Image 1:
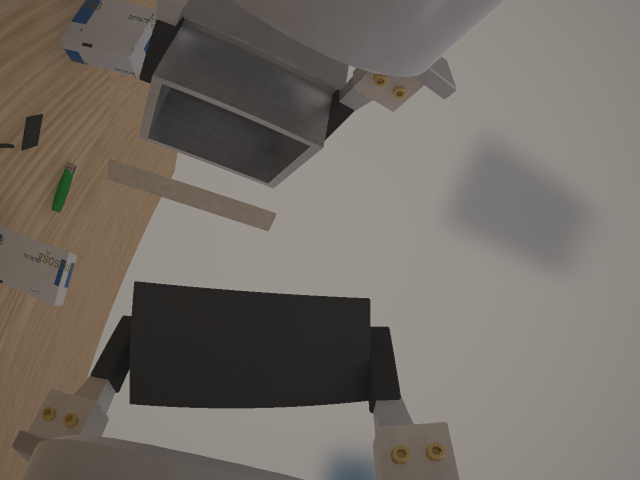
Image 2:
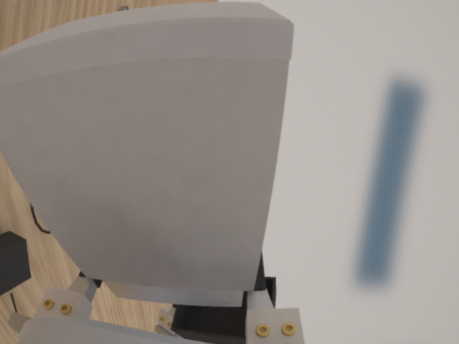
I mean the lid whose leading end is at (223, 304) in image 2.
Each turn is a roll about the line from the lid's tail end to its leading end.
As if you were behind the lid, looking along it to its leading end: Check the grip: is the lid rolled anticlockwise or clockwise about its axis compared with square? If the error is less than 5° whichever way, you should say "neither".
clockwise
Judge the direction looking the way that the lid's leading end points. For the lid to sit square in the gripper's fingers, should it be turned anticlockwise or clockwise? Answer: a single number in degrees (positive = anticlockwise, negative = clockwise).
24
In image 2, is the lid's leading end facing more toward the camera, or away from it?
toward
